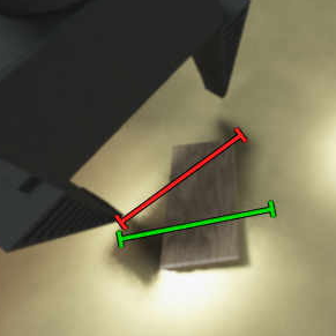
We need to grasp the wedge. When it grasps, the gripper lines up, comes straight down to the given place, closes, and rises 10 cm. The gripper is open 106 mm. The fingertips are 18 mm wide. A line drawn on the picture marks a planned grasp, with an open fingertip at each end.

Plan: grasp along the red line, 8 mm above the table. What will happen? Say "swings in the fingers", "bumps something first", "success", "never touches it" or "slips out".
slips out
